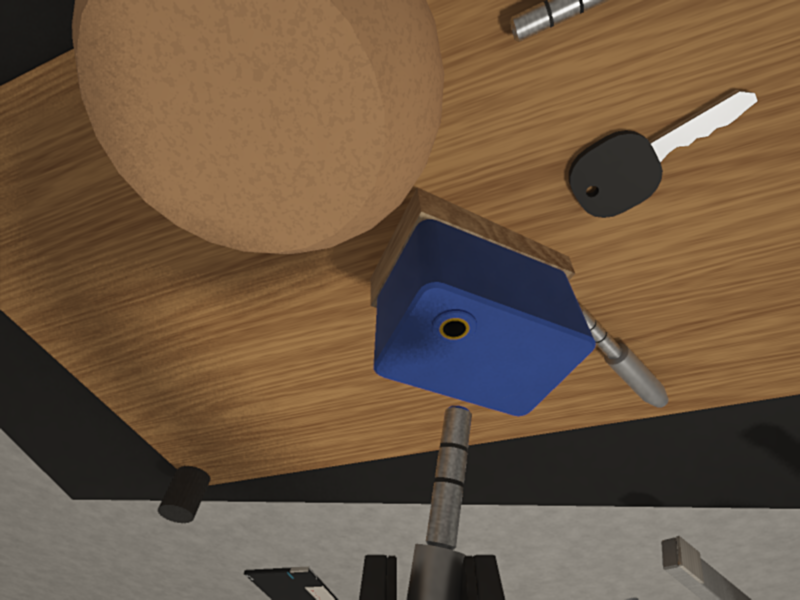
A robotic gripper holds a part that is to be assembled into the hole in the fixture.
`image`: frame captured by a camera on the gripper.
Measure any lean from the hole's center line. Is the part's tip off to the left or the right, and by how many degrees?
The right, 14°

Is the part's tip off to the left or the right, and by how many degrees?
The right, 14°

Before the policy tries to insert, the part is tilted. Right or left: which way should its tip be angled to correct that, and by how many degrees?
Left, 14 degrees

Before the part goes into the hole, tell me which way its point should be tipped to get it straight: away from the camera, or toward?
Away

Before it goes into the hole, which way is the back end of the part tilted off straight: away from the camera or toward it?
The back end is tilted 17° away from the camera.

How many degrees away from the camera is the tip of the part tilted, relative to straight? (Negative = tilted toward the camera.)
-17°

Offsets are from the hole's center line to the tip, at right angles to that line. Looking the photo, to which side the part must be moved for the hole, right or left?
Right

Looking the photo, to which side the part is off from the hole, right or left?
Left

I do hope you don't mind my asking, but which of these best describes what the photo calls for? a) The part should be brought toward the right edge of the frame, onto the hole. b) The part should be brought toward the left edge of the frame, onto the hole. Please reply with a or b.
a
